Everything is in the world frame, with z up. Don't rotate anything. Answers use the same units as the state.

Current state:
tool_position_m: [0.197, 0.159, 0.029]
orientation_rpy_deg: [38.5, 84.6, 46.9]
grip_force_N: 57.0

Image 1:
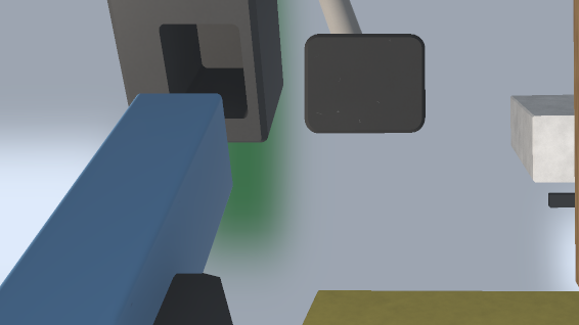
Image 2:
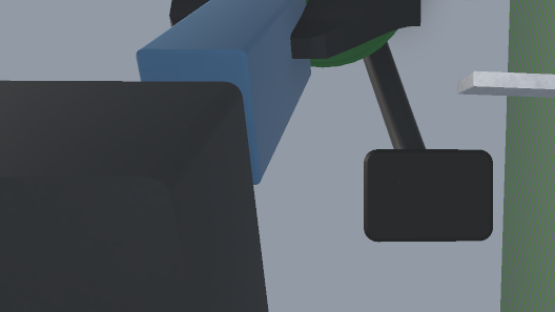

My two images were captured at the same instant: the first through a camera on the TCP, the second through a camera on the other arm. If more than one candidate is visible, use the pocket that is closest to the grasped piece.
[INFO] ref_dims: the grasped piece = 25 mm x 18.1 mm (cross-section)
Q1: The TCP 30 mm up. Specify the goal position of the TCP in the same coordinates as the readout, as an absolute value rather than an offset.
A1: [0.197, 0.159, 0.059]
